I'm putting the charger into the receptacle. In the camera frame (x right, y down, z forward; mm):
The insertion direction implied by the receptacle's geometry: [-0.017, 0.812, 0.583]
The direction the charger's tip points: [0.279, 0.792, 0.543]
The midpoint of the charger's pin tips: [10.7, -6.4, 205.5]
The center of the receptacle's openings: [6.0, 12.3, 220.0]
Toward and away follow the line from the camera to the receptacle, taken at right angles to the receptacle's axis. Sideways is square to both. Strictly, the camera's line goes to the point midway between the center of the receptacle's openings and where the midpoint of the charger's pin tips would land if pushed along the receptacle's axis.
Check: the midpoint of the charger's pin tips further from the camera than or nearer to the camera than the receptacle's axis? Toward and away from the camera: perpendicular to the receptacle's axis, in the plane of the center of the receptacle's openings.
nearer

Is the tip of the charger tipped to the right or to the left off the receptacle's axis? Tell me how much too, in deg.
right, 17°

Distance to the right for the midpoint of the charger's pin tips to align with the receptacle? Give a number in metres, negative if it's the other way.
-0.004
